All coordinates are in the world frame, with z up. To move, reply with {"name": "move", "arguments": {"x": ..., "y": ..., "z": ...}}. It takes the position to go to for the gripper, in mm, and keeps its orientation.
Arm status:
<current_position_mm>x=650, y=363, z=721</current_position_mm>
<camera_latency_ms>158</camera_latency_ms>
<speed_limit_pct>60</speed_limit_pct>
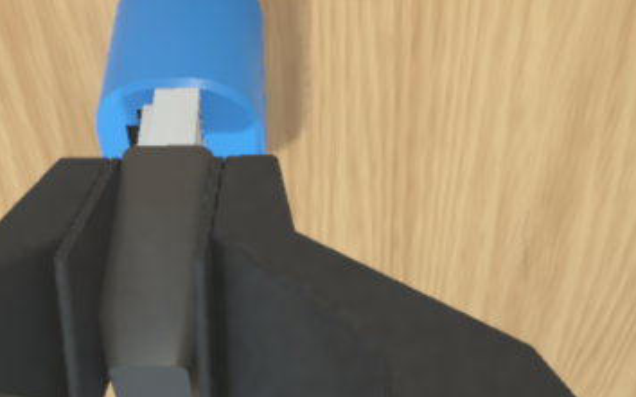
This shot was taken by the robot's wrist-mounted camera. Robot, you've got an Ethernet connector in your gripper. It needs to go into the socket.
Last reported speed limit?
60%

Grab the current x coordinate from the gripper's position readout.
650 mm

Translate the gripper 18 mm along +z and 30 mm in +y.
{"name": "move", "arguments": {"x": 650, "y": 393, "z": 739}}

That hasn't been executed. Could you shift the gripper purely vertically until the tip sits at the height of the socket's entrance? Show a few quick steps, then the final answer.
Now at x=650, y=363, z=721
Move by x=0, y=0, z=-1
x: 650 + 0 = 650
y: 363 + 0 = 363
z: 721 - 1 = 720
Final answer: {"name": "move", "arguments": {"x": 650, "y": 363, "z": 720}}
